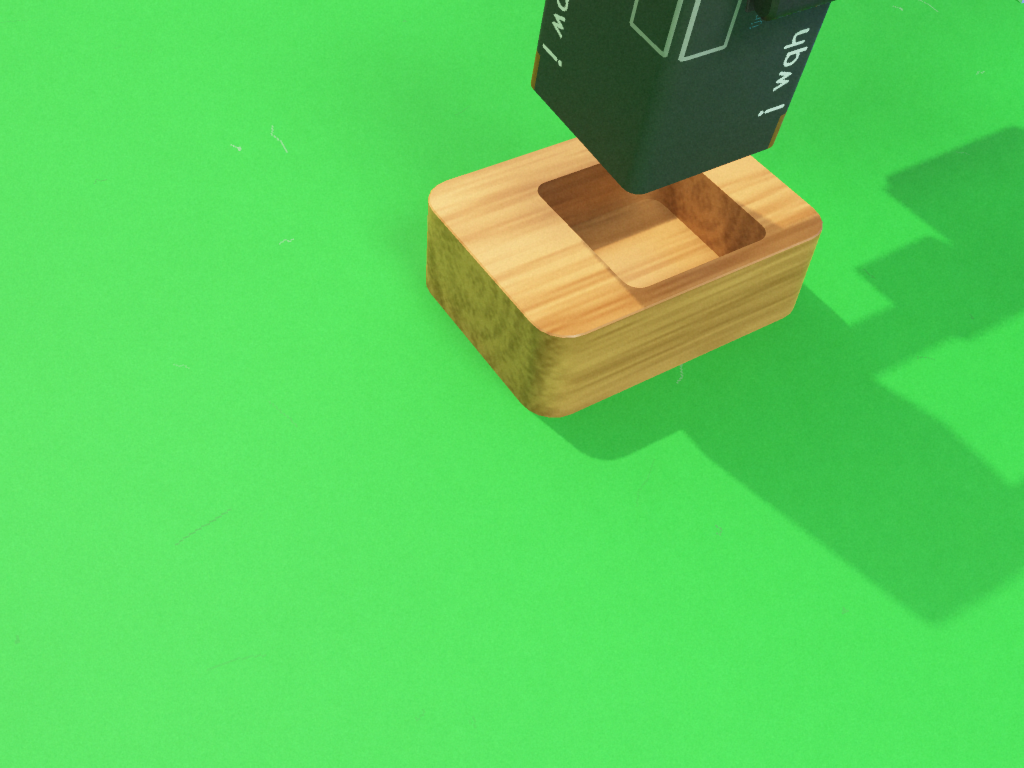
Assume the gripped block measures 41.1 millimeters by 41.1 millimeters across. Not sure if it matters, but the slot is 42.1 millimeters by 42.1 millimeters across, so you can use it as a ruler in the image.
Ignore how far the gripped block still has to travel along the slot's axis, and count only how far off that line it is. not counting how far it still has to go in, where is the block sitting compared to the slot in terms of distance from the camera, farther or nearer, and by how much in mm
nearer, 4.3 mm
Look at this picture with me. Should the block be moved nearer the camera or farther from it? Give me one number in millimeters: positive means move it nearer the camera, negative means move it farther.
-4.3 mm
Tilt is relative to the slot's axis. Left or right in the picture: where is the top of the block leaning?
Right
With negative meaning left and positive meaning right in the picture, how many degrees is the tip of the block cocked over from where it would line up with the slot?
-4°
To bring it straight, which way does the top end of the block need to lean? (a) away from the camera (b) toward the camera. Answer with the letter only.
a
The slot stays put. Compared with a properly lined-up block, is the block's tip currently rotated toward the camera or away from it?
The tip is rotated 4° away from the camera.
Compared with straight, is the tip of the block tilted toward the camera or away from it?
The tip is tilted 4° away from the camera.
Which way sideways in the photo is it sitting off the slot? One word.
left
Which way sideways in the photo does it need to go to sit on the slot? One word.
right
